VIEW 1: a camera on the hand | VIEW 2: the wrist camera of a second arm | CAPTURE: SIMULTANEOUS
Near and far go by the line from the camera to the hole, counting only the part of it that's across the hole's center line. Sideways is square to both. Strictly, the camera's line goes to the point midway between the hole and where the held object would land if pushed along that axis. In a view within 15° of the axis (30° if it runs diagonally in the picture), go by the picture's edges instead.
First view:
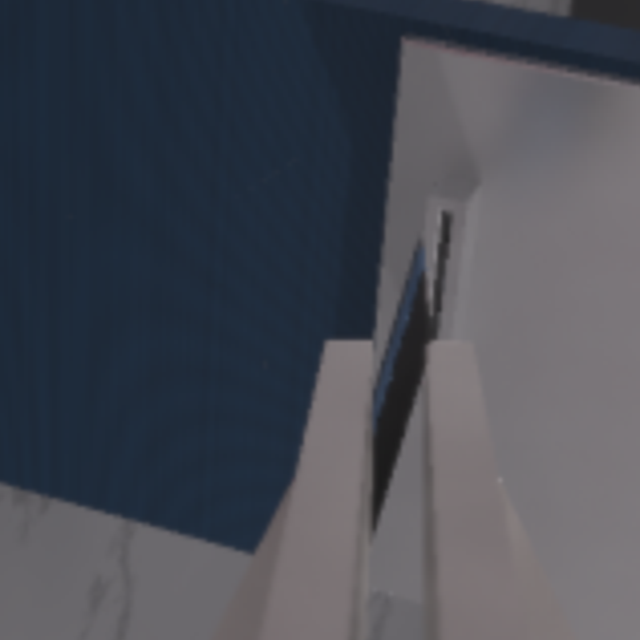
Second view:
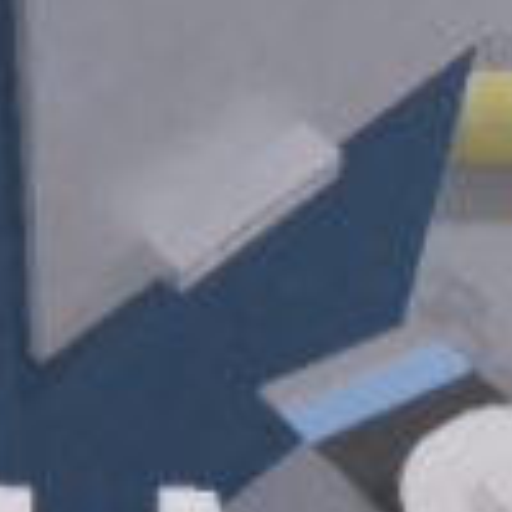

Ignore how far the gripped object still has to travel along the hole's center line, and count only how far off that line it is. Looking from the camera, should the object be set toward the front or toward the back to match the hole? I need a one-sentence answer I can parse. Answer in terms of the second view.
It should be set toward the back.

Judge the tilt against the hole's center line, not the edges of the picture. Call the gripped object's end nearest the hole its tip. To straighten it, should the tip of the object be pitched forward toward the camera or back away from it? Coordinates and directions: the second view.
The tip should be pitched forward toward the camera.

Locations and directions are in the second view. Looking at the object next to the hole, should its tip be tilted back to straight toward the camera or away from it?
Its tip should be tilted back toward the camera.

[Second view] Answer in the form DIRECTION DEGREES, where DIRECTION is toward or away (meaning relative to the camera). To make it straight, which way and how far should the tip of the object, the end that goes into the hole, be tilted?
toward 20

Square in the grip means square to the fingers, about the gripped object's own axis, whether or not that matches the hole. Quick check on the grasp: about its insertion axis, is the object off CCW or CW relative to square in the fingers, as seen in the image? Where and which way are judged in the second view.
CW

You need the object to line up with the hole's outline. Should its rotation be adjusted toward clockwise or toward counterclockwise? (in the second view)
It should be adjusted toward counterclockwise.

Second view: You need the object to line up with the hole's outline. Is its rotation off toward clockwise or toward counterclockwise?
It's off toward clockwise.

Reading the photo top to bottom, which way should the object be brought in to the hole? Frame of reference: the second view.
Toward the top

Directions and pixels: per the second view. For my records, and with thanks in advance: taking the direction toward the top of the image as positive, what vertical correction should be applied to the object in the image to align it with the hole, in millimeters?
+5.5 mm
